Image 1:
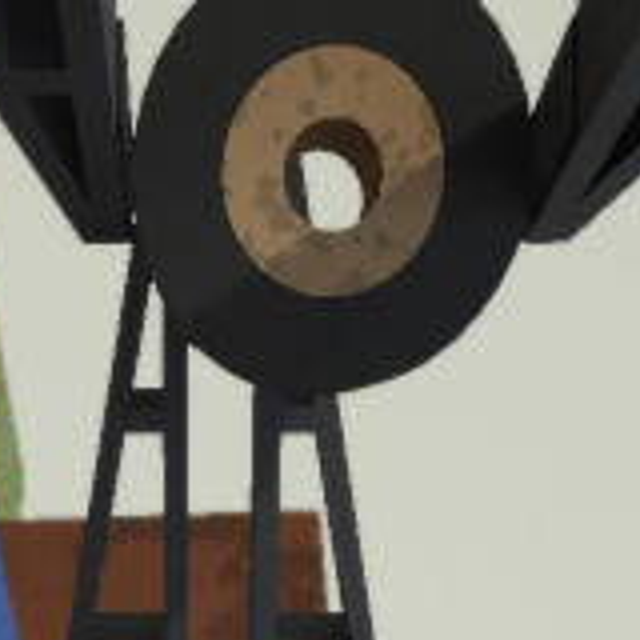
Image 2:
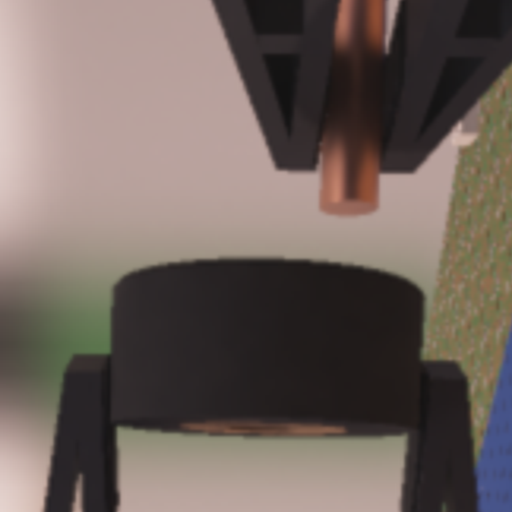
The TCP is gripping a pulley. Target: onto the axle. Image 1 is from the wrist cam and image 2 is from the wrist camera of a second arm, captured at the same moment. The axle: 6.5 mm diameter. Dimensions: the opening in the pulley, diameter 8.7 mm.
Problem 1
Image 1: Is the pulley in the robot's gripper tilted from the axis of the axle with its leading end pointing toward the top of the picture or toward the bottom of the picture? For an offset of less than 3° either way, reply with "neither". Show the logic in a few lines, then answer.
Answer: Leading end at (317, 202)
10 mm back along its center line: (327, 184)
If it were straight, that would be at (326, 184)
The difference has a component of 0.1 px toward the top of the picture
At about 12.63 px/mm, that's 0.1 / 12.63 = 0.0 mm
Its back end leans asin(0.0 / 10) = 0° that way
So: neither
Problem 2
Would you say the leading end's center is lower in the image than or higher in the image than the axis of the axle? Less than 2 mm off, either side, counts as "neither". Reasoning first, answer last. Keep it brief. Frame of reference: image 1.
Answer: Leading end at (317, 202), axle at (224, 206)
Gap along the axis ≈ 8.8 mm
Pushed straight on, it lands at (309, 215)
Its miss has a component of 8.7 px toward the bottom of the picture
Scale that way ≈ 11.02 px/mm
Offset = 8.7 / 11.02 = 0.8 mm
So: neither
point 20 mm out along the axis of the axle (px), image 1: (229, 171)
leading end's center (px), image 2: (268, 290)
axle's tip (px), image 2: (348, 208)
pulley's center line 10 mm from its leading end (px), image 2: (264, 383)
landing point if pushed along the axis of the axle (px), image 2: (270, 205)
